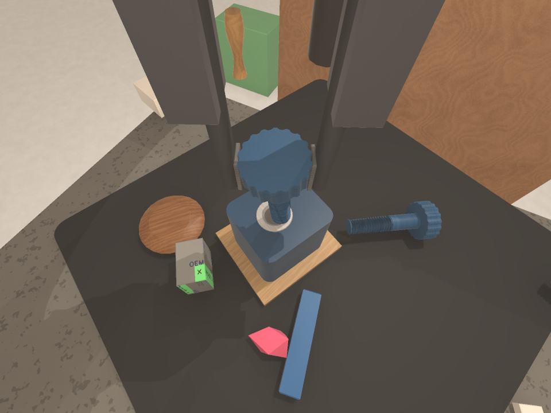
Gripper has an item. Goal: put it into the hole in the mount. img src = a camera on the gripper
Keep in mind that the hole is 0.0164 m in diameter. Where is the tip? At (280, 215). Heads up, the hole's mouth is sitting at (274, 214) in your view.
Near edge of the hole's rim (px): (274, 223)
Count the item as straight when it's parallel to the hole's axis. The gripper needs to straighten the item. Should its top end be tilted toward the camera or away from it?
away
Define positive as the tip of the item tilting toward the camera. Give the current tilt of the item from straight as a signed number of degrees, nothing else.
-8
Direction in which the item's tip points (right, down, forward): [0.06, 0.37, 0.93]
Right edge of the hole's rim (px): (284, 214)
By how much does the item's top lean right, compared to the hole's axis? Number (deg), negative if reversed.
-4
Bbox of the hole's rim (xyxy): [264, 205, 284, 223]
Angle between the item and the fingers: 9°
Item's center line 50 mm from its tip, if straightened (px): (283, 178)
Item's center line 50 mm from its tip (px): (277, 187)
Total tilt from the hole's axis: 9°
